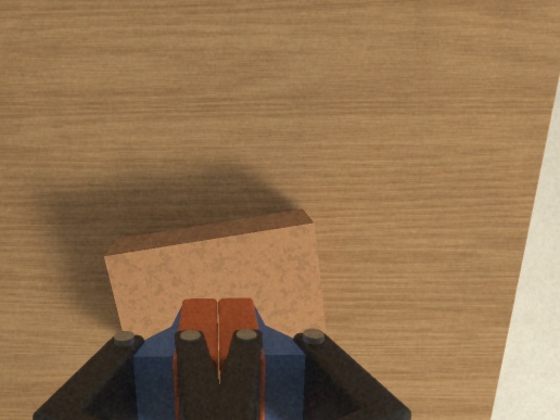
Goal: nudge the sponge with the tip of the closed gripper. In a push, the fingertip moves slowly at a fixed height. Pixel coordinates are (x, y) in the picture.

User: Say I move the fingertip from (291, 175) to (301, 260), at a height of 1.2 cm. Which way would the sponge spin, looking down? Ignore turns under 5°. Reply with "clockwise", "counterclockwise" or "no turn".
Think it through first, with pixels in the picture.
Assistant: In the picture, it goes mostly down.
The center of mass is at (218, 290).
The push's line passes right of the center of mass.
Pushing down, right of the center of mass, turns it clockwise.
Answer: clockwise
